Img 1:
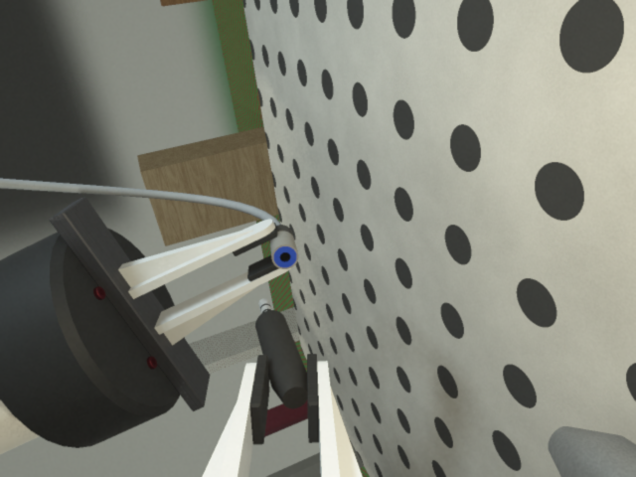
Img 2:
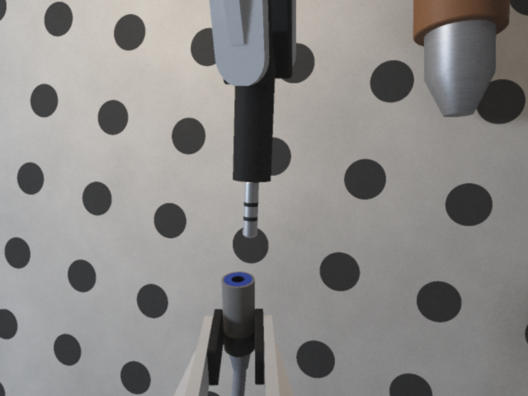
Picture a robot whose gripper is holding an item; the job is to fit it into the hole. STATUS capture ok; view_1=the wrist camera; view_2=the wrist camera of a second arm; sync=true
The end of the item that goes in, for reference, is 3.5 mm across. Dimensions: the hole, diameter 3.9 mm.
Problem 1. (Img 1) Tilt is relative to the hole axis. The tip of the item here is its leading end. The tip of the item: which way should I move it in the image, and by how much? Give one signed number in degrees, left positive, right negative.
-7°
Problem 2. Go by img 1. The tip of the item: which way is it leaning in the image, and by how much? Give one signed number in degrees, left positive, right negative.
7°
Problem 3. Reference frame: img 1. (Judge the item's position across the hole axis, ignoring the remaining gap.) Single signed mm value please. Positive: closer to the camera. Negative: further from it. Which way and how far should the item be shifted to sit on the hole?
7.5
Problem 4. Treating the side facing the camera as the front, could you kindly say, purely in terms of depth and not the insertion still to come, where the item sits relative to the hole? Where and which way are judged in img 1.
Behind it
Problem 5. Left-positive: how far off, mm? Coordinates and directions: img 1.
9.2 mm
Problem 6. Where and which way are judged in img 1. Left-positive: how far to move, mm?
-9.2 mm
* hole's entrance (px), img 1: (285, 257)
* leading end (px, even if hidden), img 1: (263, 302)
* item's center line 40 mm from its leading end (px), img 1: (288, 376)
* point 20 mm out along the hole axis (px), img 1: (289, 281)
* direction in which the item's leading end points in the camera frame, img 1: [-0.26, -0.32, 0.91]
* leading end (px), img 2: (250, 236)
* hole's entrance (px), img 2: (238, 279)
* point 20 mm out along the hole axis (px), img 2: (236, 213)
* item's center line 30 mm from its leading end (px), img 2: (254, 111)
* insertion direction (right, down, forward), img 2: [0.00, 0.96, 0.28]
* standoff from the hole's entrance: 17.7 mm
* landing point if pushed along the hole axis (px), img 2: (251, 300)
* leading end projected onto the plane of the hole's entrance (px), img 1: (262, 279)
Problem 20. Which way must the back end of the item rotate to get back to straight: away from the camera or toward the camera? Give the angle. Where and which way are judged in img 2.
Toward the camera, 6°
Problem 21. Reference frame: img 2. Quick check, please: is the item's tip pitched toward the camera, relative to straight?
Yes
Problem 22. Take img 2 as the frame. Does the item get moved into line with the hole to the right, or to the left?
left
